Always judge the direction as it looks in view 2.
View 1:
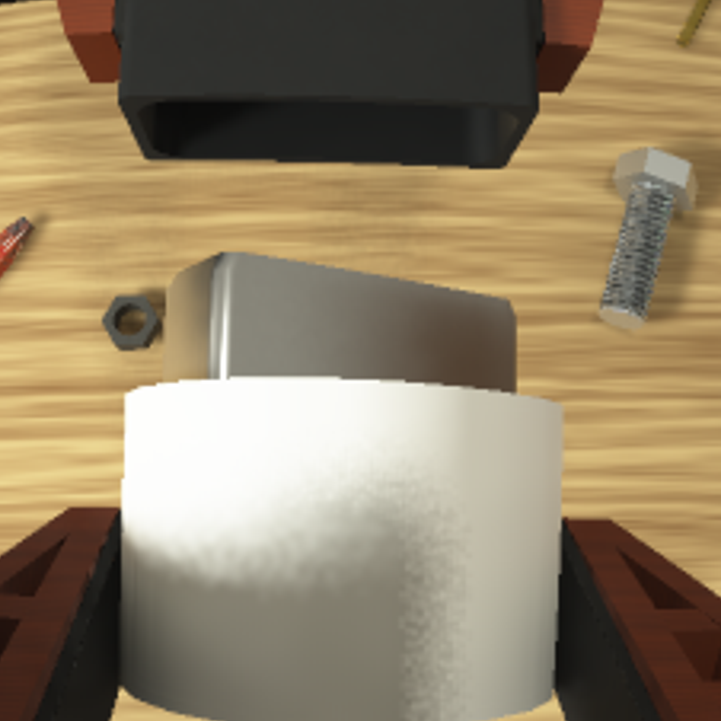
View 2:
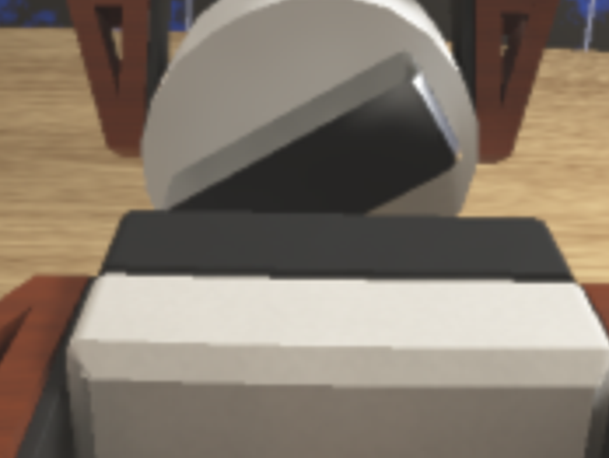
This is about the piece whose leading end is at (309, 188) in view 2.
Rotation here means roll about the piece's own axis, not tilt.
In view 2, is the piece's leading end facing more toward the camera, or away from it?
Toward
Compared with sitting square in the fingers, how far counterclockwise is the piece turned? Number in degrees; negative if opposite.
31
